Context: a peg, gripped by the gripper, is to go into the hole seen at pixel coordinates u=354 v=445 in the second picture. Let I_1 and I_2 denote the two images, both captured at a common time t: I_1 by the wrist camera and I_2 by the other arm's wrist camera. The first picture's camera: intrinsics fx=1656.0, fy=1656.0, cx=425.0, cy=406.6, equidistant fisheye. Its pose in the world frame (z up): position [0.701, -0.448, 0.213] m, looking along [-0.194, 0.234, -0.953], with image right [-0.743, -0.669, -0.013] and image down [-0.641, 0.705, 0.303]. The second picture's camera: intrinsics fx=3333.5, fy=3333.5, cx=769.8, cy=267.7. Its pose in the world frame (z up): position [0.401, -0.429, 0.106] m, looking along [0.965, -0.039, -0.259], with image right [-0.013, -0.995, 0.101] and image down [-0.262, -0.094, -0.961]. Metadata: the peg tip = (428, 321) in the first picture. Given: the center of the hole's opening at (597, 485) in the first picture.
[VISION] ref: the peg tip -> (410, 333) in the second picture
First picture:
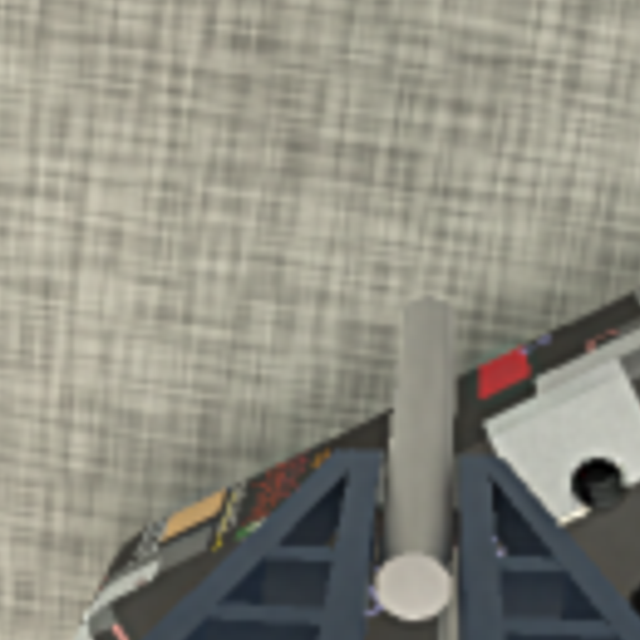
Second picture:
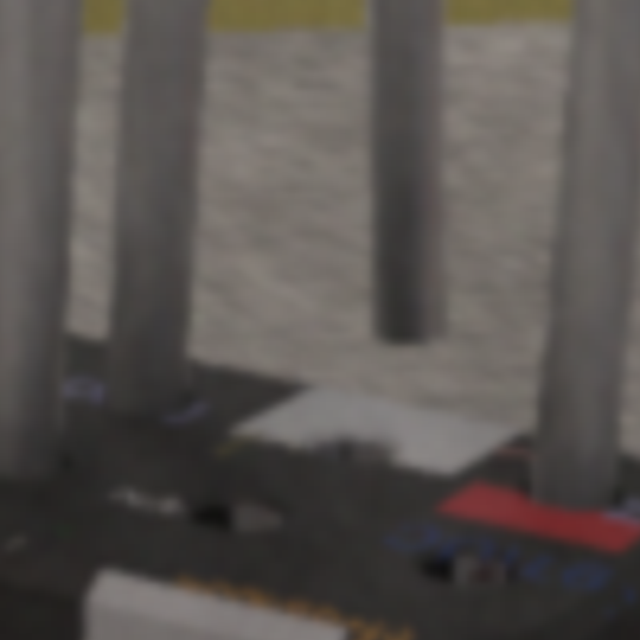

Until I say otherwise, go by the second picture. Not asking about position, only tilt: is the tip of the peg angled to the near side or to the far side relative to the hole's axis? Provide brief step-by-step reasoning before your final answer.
If it were straight, the peg would be seen about 73° from end-on
It's seen about 70° from end-on
Its back end leans 73 - 70 = 3° to the near side, so its tip points to the far side
So: Far side

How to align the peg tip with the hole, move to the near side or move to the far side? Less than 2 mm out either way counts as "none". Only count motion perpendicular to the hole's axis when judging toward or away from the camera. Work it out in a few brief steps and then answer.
The second picture: tip at (410, 333), hole at (354, 445)
The first picture: tip at (428, 321), hole at (597, 485)
Let g be the gap along the axis, d the offset away from the second picture's camera, and s the offset to the right in the second picture
s ≈ 3.8 mm
In the second picture it looks 9.7 mm out along the axis: 0.95 g + 0.32 d = 9.7
In the first picture it looks -23.3 mm out along the axis: 0.36 g - 0.74 d - 0.57 s = -23.3
Solving: g = 0.5 mm, d = 28.8 mm
So: Near side

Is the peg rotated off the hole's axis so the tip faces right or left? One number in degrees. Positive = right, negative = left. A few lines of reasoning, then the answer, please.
Tip at (410, 333)
20 mm back along its center line: (406, 104)
If it were straight, that would be at (427, 101)
The difference has a component of 21.2 px left
At about 12.23 px/mm, that's 21.2 / 12.23 = 1.7 mm
Its back end leans asin(1.7 / 20) = 5° that way, so its tip points right
So: +5
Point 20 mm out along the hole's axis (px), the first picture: (613, 548)
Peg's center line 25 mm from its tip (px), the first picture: (423, 406)
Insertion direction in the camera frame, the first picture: [0.01, -0.30, 0.95]
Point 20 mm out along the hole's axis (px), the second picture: (372, 189)
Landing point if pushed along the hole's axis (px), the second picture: (409, 338)
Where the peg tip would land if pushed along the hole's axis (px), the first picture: (428, 320)

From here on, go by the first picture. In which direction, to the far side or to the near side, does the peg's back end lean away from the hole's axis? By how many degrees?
6° to the far side

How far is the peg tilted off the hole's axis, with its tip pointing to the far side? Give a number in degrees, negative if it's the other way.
-6

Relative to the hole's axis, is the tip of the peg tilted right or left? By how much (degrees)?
1° right
